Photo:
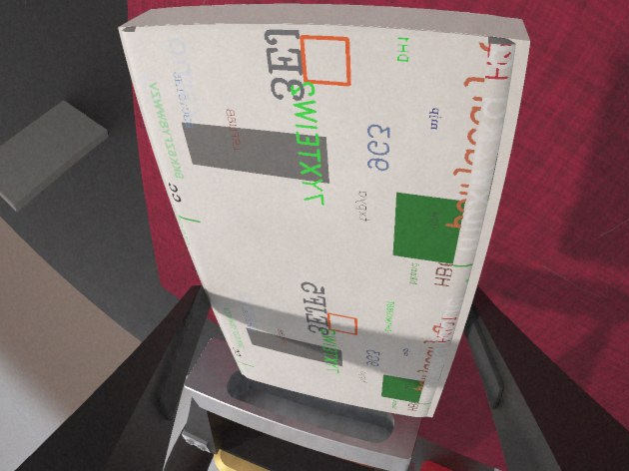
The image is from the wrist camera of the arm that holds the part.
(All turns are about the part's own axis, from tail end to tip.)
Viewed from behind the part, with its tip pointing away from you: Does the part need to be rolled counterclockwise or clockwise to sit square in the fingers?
counterclockwise
